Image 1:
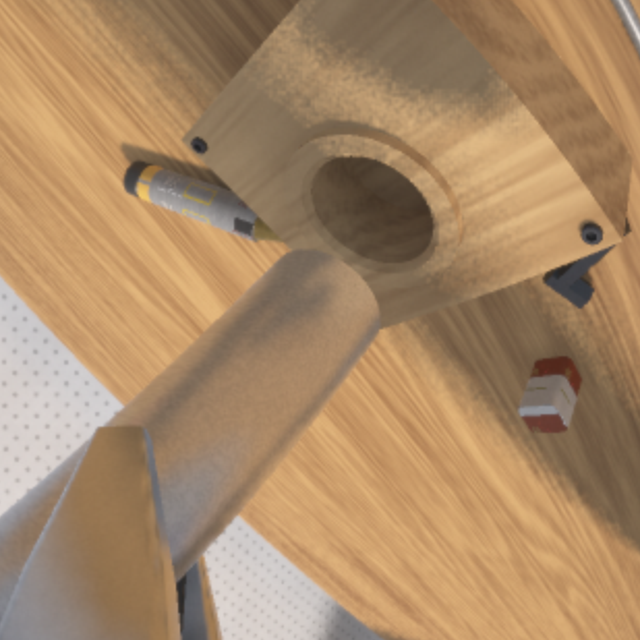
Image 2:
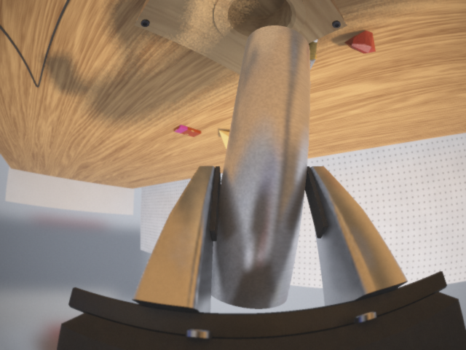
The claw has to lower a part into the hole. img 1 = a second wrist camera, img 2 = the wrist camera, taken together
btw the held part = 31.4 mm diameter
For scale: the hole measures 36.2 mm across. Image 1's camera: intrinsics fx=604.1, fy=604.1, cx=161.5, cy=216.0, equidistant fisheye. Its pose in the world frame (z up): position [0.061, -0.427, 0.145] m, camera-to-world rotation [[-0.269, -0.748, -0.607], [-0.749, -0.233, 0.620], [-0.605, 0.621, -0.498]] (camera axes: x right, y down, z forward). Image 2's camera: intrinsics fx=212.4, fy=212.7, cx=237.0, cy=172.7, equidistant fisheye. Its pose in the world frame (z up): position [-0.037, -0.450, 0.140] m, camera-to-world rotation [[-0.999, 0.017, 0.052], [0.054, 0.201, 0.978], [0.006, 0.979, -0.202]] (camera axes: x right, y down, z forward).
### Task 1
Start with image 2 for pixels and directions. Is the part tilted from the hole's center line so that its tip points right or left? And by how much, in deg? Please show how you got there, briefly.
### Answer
Tip at (277, 49)
50 mm back along its center line: (268, 143)
If it were straight, that would be at (288, 143)
The difference has a component of 20.2 px left
At about 2.55 px/mm, that's 20.2 / 2.55 = 7.9 mm
Its tail end leans asin(7.9 / 50) = 9° that way, so its tip points right
Answer: 9° right
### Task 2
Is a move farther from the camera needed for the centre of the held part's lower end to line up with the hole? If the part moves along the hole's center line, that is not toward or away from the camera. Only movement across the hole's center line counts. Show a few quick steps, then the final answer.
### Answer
Image 2: tip at (277, 49), hole at (260, 17)
Image 1: tip at (323, 303), hole at (367, 217)
Let g be the gap along the axis, d the offset away from image 2's camera, and s the offset to the right in image 2
s ≈ 6.6 mm
In image 2 it looks 16.5 mm out along the axis: 0.6 g + 0.8 d - 0.03 s = 16.5
In image 1 it looks 2.7 mm across the axis (right is positive): -0.81 d + 0.59 s = 2.7
Solving: g = 25.9 mm, d = 1.5 mm
Answer: No
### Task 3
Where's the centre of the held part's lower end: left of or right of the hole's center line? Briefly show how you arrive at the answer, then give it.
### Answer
Tip at (277, 49), hole at (260, 17)
Gap along the axis ≈ 26.0 mm
Pushed straight in, it lands at (272, 18)
Its miss has a component of 11.8 px right
Scale that way ≈ 1.79 px/mm
Offset = 11.8 / 1.79 = 6.6 mm
Answer: Right
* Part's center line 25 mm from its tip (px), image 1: (267, 368)
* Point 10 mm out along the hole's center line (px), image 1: (351, 241)
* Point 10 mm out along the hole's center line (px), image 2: (261, 28)
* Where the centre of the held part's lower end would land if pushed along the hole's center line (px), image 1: (367, 235)
